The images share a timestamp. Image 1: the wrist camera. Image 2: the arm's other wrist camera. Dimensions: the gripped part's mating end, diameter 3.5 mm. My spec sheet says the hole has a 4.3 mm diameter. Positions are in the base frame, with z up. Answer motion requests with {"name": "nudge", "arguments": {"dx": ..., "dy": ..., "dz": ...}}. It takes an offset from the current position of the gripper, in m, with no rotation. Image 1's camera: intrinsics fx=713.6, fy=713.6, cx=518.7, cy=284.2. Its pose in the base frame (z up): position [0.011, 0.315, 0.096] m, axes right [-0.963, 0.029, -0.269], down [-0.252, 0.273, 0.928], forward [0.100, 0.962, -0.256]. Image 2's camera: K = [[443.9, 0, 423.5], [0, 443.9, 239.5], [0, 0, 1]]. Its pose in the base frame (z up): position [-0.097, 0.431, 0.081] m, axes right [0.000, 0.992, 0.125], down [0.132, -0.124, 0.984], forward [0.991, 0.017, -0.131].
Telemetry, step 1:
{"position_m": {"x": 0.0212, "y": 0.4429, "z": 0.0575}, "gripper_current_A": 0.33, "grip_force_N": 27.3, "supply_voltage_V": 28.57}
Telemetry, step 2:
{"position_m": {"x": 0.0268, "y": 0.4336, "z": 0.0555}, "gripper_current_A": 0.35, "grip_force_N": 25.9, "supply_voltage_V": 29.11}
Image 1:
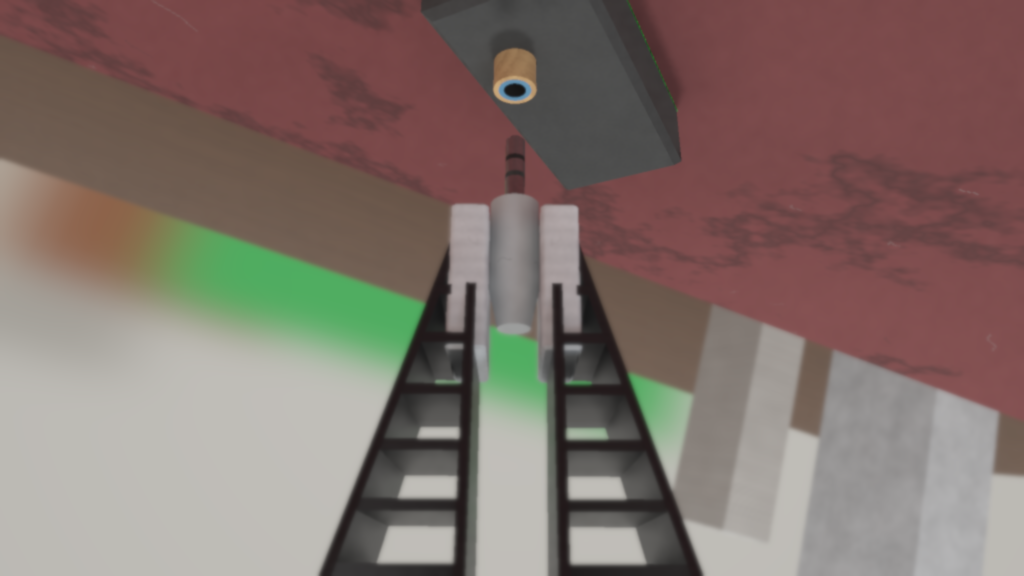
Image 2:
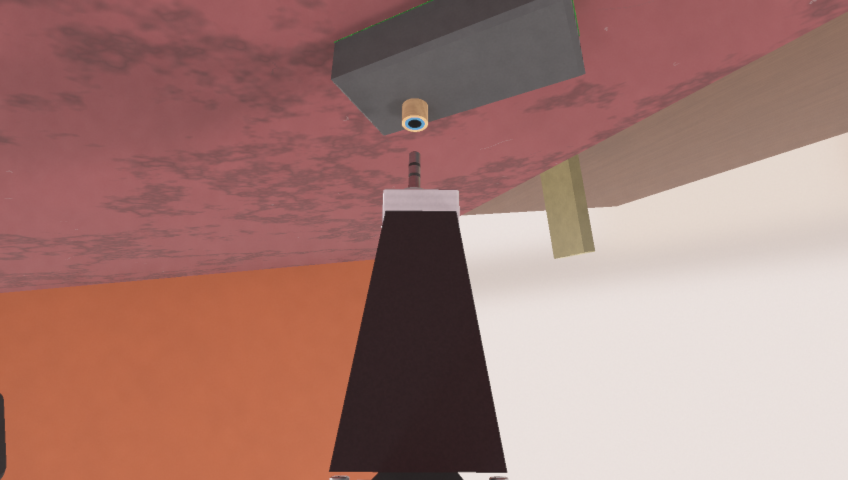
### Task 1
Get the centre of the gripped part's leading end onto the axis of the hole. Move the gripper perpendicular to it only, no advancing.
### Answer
{"name": "nudge", "arguments": {"dx": 0.0001, "dy": -0.0001, "dz": 0.0000}}
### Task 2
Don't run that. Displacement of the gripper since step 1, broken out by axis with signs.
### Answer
{"x": 0.0056, "y": -0.0093, "z": -0.0020}
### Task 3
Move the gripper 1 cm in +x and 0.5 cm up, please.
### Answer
{"name": "nudge", "arguments": {"dx": 0.0100, "dy": 0.0000, "dz": 0.0050}}
